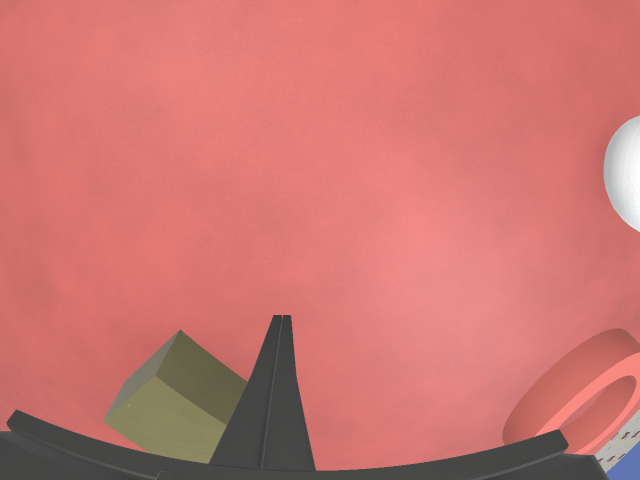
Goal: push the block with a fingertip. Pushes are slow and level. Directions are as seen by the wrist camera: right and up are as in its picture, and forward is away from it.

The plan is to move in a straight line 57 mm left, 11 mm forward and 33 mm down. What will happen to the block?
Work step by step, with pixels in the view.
The push goes from (283, 332) to (158, 388).
In the view, it goes mostly left.
The center of mass is at (186, 414). Projected to the push's height, it's at (188, 406).
The push's line passes above the center of mass.
Pushing left, above the center of mass, turns it counterclockwise.
Answer: It slides, and turns counterclockwise by about 35° (seen from above).
